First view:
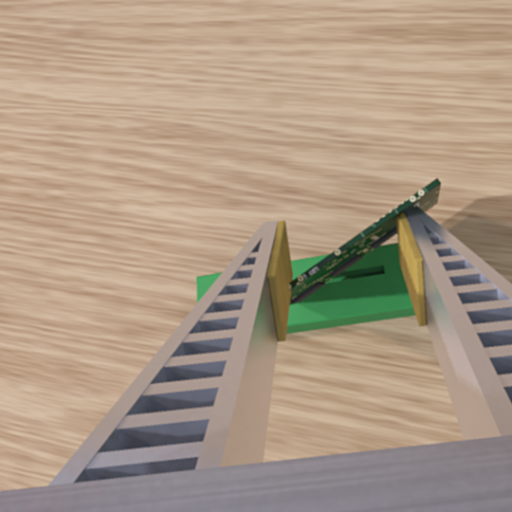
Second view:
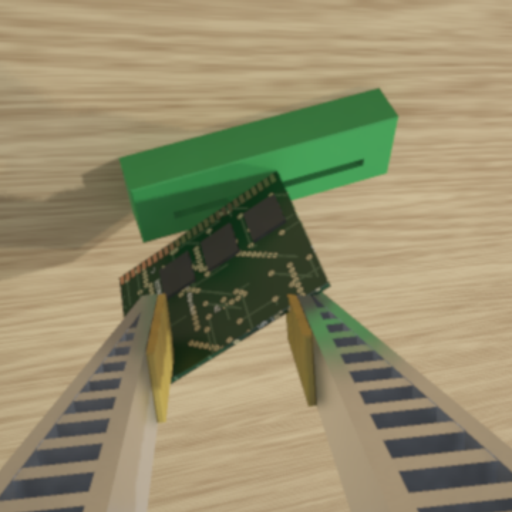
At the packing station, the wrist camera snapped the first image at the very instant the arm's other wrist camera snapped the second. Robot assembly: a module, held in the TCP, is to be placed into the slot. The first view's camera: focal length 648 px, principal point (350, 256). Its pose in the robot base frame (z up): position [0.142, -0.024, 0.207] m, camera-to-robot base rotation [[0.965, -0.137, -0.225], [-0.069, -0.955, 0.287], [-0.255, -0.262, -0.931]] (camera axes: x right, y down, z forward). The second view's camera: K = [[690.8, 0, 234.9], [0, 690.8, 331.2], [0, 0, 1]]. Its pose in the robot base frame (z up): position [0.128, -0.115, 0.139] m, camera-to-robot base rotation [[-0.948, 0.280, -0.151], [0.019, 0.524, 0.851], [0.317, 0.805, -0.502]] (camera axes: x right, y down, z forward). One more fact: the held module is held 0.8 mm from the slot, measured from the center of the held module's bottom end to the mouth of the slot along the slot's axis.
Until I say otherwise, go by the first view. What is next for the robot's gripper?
Tilt the module's tail end 8° left and 14° up in the image, pivoting on its leading end. Roll it 27° clockwise, as seen from its tail end. Move the module 21.9 mm left and 8.5 mm down in the image. Then guide it straight in.
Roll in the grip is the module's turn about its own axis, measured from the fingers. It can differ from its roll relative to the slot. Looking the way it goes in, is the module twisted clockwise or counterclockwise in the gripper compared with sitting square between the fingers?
It's twisted counterclockwise in the gripper.
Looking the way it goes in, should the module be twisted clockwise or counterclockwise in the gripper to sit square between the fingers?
It should be twisted clockwise in the gripper.
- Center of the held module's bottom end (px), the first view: (364, 252)
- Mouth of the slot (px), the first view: (299, 283)
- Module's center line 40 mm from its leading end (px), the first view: (350, 247)
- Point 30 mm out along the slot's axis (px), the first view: (264, 259)
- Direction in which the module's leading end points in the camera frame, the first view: [0.11, 0.02, 0.99]
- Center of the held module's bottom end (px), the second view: (196, 227)
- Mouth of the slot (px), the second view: (270, 188)
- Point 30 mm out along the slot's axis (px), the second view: (310, 269)
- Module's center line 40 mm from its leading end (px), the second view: (221, 320)
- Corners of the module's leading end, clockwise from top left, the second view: (120, 275), (274, 171), (277, 175), (124, 279)
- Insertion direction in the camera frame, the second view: [-0.32, -0.80, 0.50]
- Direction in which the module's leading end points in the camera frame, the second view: [-0.19, -0.67, 0.72]
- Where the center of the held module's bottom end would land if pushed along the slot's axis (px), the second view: (195, 225)
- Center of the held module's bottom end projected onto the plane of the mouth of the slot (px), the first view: (365, 253)
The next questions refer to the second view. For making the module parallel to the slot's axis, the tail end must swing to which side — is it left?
No
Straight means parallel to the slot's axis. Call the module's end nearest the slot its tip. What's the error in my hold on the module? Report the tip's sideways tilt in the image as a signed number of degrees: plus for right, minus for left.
3°
